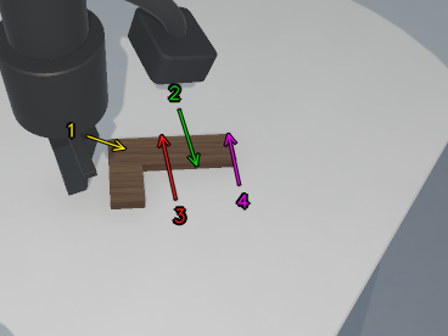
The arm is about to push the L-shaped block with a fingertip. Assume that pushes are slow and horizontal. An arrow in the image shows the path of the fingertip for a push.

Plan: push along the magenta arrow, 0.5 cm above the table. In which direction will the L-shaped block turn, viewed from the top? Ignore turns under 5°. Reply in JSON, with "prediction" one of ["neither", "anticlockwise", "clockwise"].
{"prediction": "anticlockwise"}
